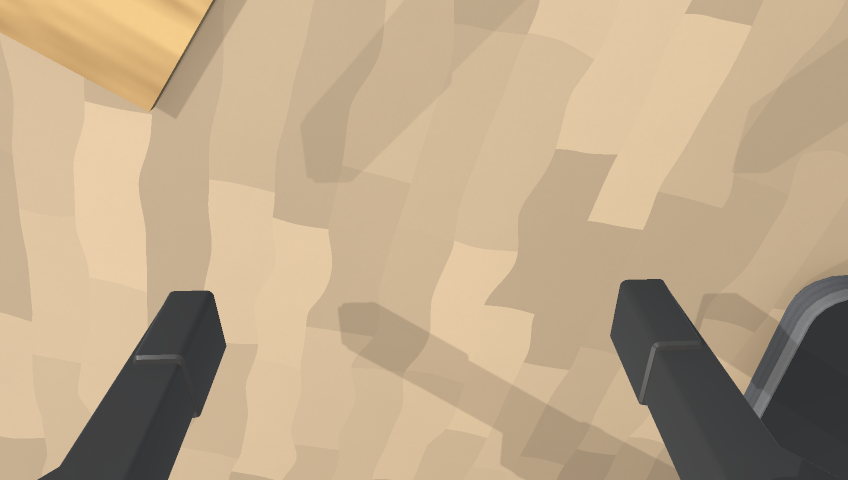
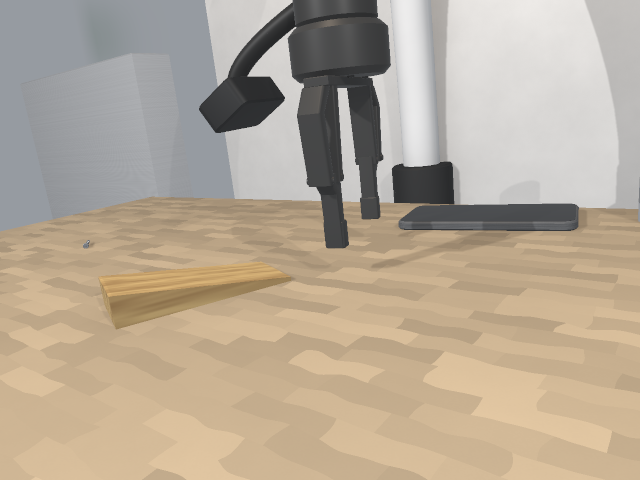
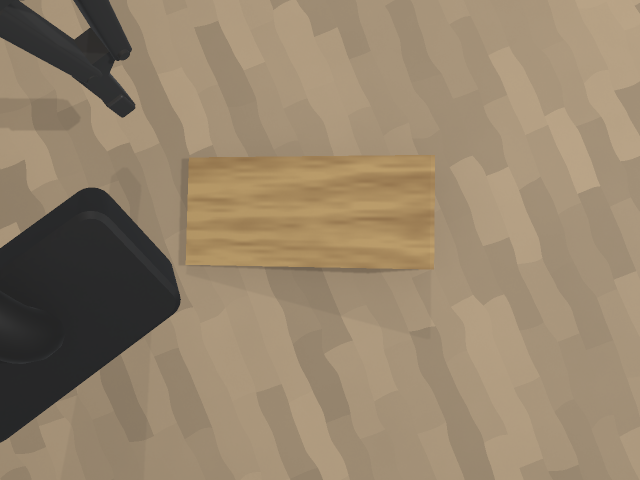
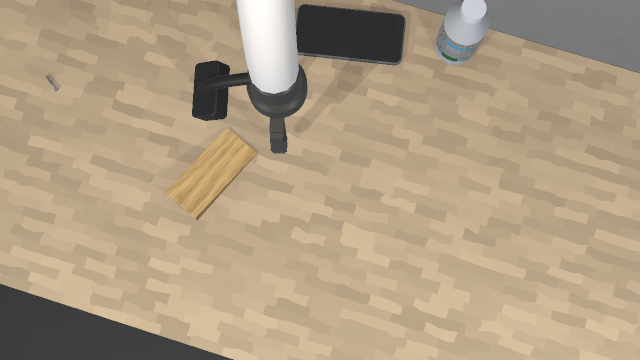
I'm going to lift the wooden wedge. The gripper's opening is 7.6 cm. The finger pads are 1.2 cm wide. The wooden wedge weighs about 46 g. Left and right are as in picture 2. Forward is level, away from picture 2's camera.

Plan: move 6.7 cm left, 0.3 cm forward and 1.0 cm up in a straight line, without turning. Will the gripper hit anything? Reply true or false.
false
